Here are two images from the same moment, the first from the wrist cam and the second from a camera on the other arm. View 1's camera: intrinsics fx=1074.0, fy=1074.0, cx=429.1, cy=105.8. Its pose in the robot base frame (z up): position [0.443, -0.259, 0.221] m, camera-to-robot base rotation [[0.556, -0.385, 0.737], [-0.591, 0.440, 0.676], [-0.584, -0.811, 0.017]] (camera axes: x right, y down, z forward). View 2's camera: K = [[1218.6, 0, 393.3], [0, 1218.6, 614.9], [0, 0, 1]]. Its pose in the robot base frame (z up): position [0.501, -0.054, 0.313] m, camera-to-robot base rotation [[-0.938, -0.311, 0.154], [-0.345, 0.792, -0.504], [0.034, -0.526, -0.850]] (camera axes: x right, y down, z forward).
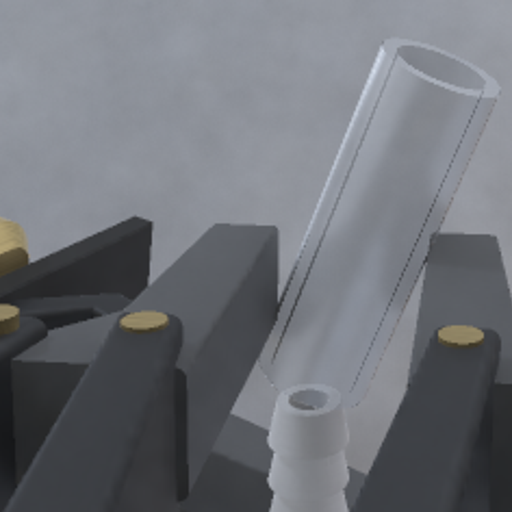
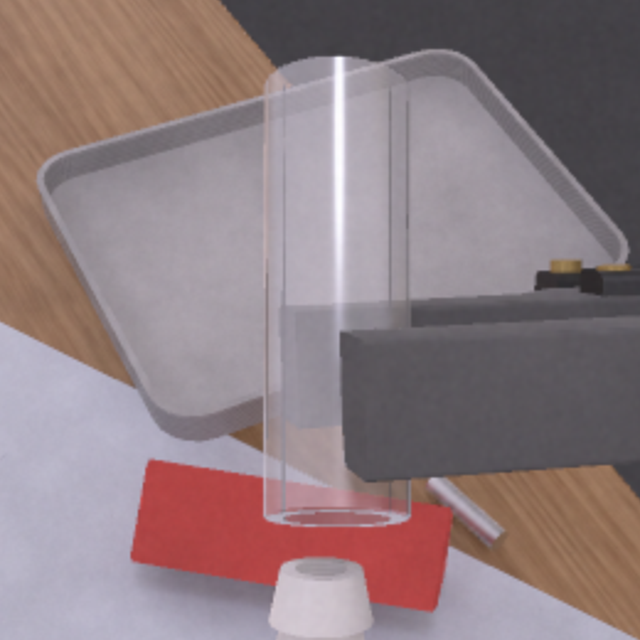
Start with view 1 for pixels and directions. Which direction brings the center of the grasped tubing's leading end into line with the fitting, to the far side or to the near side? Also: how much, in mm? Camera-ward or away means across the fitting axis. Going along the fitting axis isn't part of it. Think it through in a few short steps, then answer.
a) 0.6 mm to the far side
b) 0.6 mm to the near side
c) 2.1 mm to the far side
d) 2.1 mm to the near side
View 1: leading end at (313, 372), fitting at (308, 399)
View 2: leading end at (337, 519), fitting at (321, 568)
Let g be the gap along the axis, d the offset away from view 1's camera, and s the offset to the right in view 1
s ≈ 0.6 mm
In view 1 it looks 3.7 mm out along the axis: 0.88 g + 0.48 d = 3.7
In view 2 it looks 1.7 mm across the axis (right is positive): -0.92 d - 0.39 s = 1.7
Solving: g = 5.4 mm, d = -2.1 mm
Answer: c

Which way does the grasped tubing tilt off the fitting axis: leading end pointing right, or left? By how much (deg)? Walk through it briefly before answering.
Leading end at (313, 372)
30 mm back along its center line: (389, 192)
If it were straight, that would be at (313, 169)
The difference has a component of 75.1 px right
At about 7.45 px/mm, that's 75.1 / 7.45 = 10.1 mm
Its back end leans asin(10.1 / 30) = 20° that way, so its leading end points left
Answer: Left, 20 degrees

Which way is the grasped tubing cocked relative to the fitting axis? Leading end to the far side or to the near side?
Far side
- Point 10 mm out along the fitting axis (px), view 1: (308, 336)
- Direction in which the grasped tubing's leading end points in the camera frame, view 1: [-0.37, 0.88, 0.31]
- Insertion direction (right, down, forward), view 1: [-0.03, 0.97, 0.23]
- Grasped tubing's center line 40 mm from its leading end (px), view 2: (337, 168)
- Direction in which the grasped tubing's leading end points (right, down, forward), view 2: [0.00, 1.00, -0.04]
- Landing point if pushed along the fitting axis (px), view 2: (336, 565)
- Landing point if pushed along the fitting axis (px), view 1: (313, 406)
